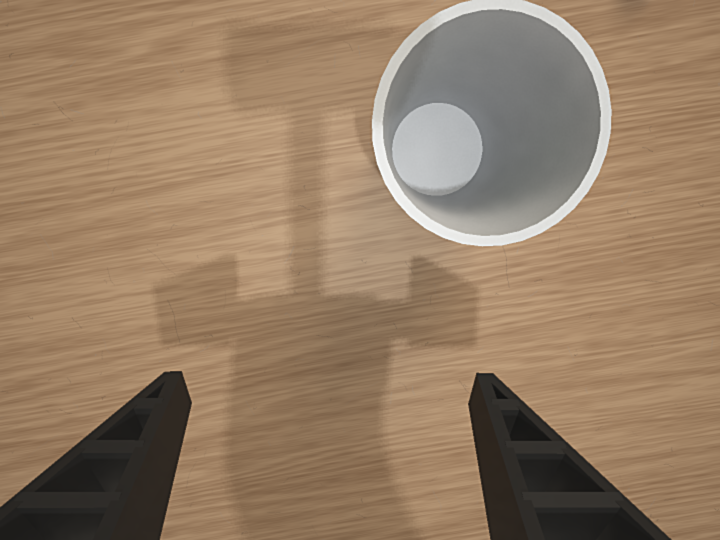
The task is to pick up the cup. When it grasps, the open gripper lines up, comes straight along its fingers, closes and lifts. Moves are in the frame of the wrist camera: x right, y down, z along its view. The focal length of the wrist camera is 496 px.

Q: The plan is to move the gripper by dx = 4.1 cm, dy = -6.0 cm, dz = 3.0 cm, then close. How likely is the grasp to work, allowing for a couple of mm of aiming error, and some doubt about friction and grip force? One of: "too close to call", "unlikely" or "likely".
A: too close to call

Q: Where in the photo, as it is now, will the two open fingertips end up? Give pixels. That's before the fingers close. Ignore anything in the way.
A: [329, 202] and [565, 205]

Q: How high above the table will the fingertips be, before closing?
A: 9.6 cm

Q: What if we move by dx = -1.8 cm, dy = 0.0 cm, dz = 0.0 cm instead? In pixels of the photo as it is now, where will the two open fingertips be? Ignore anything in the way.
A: [128, 387] and [413, 388]

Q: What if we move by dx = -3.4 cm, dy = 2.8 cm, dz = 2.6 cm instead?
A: [117, 449] and [360, 450]
